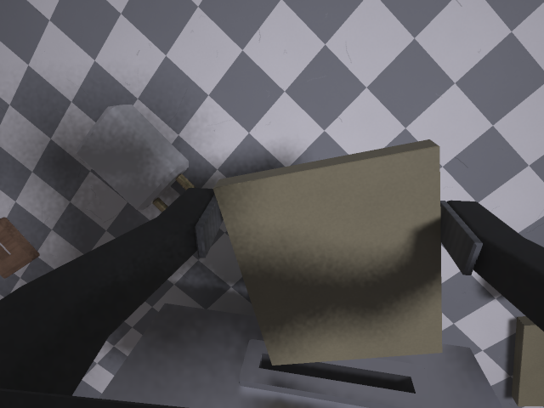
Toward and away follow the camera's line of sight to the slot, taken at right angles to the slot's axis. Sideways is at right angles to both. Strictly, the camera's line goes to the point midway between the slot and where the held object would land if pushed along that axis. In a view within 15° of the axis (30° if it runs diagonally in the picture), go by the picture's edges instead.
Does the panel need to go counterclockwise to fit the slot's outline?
No
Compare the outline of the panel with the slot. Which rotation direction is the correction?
Clockwise
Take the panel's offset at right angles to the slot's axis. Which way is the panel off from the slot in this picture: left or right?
right
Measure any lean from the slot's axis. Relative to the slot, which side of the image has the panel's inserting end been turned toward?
Right
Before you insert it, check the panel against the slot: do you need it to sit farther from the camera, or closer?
Farther
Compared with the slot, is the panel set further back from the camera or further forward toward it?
Further forward
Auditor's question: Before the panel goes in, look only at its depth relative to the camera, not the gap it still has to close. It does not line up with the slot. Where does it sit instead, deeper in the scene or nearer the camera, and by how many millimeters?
Nearer the camera, 3 mm
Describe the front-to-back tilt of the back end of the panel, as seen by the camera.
Leaning toward the camera
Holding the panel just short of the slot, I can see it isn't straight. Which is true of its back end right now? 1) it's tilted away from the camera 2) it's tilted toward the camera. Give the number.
2
